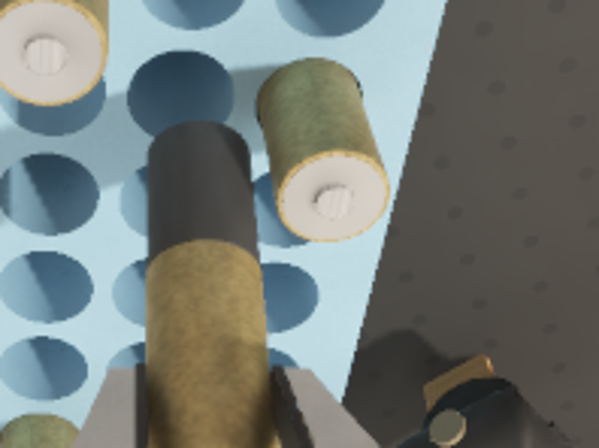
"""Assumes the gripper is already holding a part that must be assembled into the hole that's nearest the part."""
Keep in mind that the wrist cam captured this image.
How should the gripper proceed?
Swing the part's back end 10° to the near side, pivoting on its tip. Shift the part 2 mm left and 6 mm to the near side. Then guide it straight in.
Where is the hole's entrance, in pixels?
(181, 97)
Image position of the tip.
(198, 157)
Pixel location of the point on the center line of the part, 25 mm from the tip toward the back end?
(203, 265)
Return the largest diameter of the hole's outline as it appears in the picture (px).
108 px
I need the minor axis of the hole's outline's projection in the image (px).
93 px
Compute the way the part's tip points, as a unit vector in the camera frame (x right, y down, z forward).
[0.01, -0.73, 0.69]
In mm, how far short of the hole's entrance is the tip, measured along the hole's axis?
11 mm
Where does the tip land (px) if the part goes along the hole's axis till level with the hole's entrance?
(195, 124)
